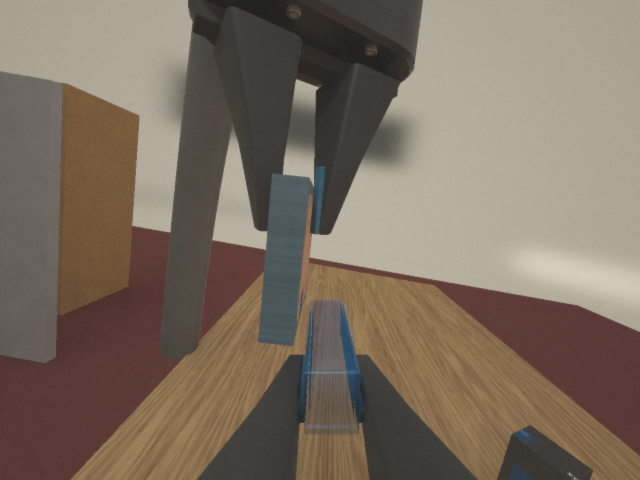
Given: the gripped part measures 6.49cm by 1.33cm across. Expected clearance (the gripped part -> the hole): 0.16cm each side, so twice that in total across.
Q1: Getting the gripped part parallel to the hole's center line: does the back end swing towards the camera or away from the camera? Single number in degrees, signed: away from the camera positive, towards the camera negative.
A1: -2

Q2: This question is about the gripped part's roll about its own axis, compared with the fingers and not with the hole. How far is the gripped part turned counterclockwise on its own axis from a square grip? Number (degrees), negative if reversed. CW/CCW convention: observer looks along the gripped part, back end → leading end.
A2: -30

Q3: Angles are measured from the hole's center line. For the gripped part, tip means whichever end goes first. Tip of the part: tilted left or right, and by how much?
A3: Left by 6°

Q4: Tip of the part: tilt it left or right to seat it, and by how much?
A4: Right by 6°

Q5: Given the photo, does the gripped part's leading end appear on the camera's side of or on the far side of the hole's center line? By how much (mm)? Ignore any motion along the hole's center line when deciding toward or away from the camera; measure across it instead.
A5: 5 mm to the far side

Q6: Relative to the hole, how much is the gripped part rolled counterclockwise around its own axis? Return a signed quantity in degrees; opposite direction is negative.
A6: -1
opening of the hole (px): (328, 326)
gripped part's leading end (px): (287, 312)
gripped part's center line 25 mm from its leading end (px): (292, 263)
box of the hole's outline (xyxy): [308, 300, 354, 369]
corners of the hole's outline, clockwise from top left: (313, 300), (340, 300), (354, 369), (308, 369)
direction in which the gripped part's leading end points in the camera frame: [-0.10, 0.99, 0.10]
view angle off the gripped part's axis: 69°
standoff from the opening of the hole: 5 mm
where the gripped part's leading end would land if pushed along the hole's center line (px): (287, 322)
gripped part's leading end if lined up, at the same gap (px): (328, 315)
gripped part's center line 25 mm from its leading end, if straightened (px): (286, 263)
